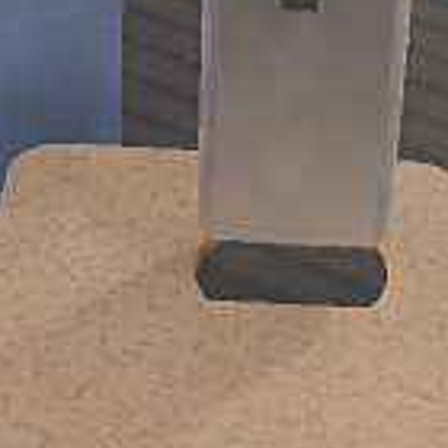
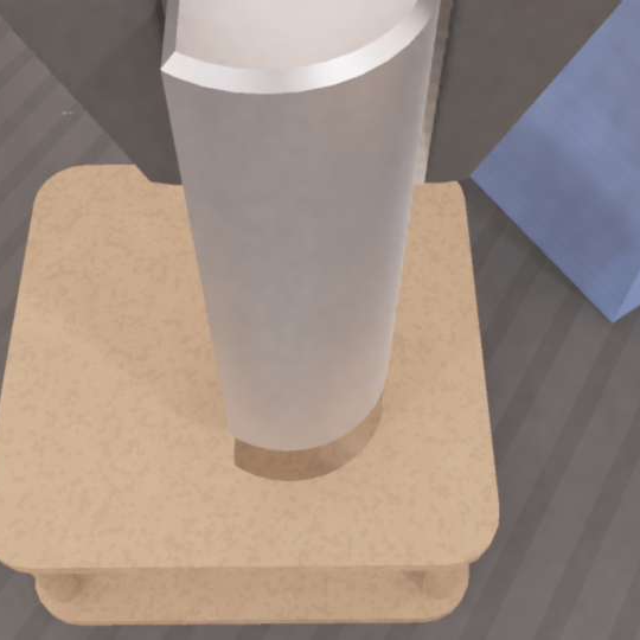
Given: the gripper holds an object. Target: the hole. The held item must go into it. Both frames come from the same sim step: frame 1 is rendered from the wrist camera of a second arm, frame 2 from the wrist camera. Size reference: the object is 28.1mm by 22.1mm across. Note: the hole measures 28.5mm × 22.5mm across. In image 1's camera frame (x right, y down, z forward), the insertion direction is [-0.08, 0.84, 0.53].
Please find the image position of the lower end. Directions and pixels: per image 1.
(294, 216)
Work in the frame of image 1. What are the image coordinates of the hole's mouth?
(290, 269)
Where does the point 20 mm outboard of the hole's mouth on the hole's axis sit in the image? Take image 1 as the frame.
(297, 157)
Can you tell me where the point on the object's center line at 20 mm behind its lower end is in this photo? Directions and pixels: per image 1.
(301, 100)
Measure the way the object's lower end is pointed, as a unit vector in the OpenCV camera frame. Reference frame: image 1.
[-0.08, 0.84, 0.53]
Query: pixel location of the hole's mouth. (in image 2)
(290, 392)
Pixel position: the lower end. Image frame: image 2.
(288, 362)
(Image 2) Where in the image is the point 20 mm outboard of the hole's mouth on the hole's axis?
(287, 326)
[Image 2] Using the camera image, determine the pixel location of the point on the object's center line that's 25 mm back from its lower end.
(284, 265)
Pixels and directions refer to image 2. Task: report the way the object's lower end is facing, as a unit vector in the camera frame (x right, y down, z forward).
[0.01, 0.51, 0.86]
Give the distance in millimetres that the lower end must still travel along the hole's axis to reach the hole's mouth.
9.6 mm
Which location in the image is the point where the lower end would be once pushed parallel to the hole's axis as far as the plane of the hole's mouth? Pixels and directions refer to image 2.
(290, 392)
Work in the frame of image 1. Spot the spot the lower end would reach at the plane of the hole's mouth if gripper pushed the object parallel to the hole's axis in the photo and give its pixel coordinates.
(290, 269)
